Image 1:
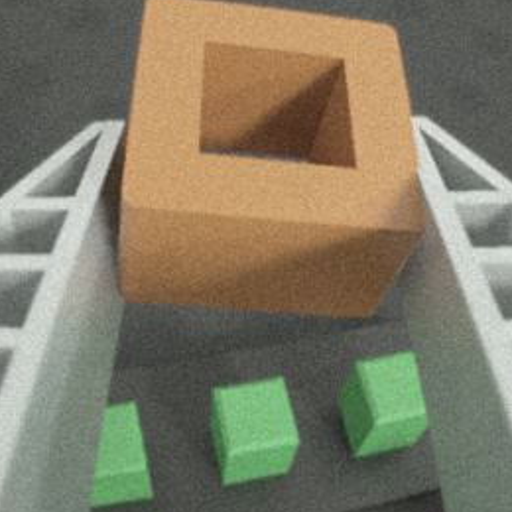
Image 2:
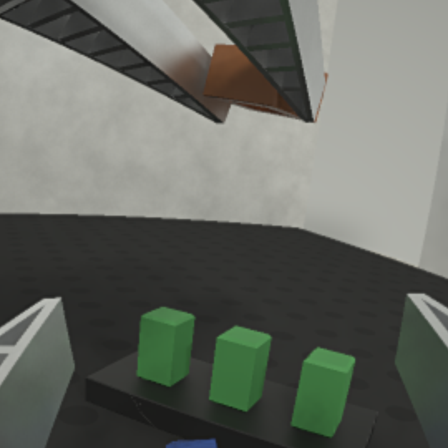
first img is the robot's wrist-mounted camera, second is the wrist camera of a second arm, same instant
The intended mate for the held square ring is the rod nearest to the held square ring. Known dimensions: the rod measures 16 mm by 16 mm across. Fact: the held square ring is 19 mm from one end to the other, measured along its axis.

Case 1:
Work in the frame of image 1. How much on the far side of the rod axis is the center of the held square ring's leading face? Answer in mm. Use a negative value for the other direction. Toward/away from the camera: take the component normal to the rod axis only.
-2.2
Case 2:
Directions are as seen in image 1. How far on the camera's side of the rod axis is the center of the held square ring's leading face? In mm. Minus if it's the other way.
2.2
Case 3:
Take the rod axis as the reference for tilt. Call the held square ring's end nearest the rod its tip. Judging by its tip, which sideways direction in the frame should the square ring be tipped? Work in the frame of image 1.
Right
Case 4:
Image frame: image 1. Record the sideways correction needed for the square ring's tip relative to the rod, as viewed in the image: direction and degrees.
Right, 6°
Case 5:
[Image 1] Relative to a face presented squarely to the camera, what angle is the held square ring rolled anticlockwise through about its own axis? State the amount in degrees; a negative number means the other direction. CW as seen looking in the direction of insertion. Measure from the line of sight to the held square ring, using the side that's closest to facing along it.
13
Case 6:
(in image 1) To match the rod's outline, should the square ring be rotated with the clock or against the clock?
against
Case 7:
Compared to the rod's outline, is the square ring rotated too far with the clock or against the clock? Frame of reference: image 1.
with
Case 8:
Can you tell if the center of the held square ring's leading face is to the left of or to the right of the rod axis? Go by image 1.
Left
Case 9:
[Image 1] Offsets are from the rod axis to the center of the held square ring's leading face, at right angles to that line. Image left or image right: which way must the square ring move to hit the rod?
Image right
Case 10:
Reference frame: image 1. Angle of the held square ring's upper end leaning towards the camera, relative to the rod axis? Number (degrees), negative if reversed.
-2
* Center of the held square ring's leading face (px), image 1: [248, 203]
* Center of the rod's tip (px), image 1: [255, 413]
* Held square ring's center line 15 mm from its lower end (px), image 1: [269, 126]
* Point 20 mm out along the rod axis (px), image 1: [262, 380]
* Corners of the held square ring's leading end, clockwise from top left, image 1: [137, 101], [354, 124], [375, 319], [116, 300]
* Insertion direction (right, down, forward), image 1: [-0.10, 0.59, 0.80]
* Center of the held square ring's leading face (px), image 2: [260, 108]
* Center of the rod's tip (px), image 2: [245, 334]
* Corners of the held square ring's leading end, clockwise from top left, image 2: [200, 94], [274, 107], [317, 123], [249, 110]
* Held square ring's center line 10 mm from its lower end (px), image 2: [267, 82]
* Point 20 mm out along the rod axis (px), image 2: [252, 283]
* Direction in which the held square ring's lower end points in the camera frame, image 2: [-0.23, 0.91, 0.35]
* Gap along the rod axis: 83.1 mm
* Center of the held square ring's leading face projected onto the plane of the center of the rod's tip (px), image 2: [229, 329]
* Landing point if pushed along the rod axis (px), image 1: [225, 418]
